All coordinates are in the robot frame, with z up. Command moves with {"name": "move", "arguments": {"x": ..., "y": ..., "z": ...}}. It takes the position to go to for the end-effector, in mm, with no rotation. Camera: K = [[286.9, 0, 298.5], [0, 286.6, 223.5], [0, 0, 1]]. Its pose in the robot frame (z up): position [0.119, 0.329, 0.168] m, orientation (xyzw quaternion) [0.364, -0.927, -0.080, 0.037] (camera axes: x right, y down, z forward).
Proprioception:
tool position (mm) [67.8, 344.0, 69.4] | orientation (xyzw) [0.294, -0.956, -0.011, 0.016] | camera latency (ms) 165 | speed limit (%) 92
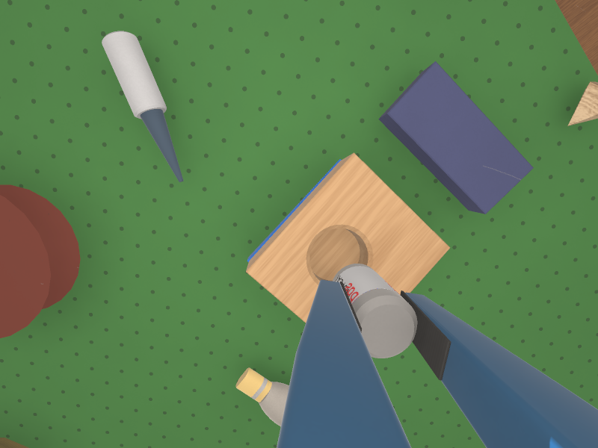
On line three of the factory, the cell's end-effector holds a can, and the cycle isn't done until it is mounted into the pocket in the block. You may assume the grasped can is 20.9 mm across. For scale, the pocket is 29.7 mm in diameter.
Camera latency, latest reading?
165 ms
